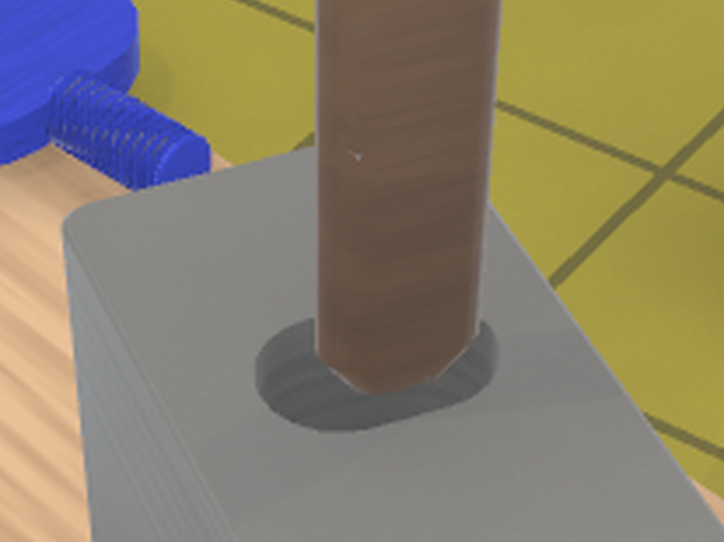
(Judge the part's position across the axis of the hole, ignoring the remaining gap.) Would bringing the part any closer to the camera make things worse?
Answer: Yes

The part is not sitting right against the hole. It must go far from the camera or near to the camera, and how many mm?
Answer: Far from the camera, by 3.1 mm.

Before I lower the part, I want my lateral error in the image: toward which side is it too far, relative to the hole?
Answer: The right.

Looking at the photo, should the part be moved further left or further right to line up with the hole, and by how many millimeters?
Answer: Further left, 1.6 mm

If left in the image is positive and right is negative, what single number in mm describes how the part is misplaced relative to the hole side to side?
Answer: -1.6 mm
